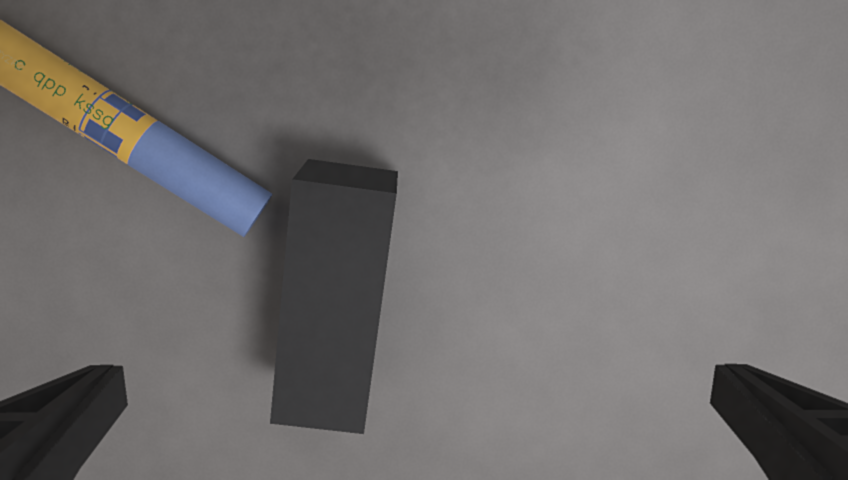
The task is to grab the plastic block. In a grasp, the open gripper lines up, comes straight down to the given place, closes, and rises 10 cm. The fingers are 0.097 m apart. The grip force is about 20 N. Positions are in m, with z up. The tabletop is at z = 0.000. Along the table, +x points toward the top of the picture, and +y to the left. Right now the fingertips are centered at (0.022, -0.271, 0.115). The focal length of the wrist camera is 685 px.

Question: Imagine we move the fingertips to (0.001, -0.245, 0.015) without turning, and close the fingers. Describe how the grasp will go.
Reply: It's held firmly, and lifts cleanly.

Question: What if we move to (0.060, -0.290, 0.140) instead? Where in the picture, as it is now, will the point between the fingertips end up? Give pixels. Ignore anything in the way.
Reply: (591, 196)

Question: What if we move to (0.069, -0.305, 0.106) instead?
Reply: (636, 87)

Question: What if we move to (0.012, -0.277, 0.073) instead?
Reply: (445, 334)

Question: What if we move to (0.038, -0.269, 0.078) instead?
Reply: (409, 232)

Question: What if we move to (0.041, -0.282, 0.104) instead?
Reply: (483, 253)

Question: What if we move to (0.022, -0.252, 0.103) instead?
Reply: (315, 352)

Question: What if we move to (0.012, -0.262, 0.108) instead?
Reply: (370, 414)
